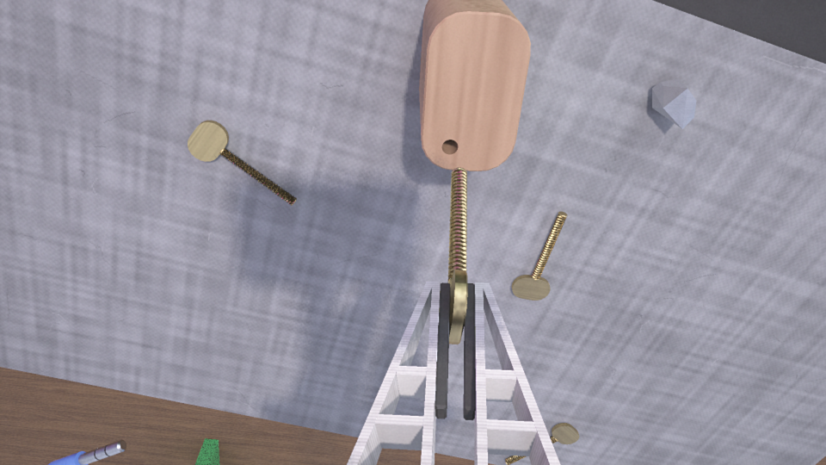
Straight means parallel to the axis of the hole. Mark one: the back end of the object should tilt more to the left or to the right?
right
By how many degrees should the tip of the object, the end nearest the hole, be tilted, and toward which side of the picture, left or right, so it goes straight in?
7° to the left
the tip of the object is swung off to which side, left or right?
right
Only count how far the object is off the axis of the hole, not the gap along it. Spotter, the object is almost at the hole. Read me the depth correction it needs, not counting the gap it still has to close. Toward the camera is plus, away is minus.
-3.3 mm
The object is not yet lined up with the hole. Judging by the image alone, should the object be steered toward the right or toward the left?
Toward the left
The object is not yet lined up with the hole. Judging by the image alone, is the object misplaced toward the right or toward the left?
Toward the right
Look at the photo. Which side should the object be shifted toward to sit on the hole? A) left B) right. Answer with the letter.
A
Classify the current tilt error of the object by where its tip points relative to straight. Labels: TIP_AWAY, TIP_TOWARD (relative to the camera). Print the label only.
TIP_TOWARD
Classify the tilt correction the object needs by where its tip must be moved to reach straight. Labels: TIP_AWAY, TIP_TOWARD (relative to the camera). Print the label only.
TIP_AWAY
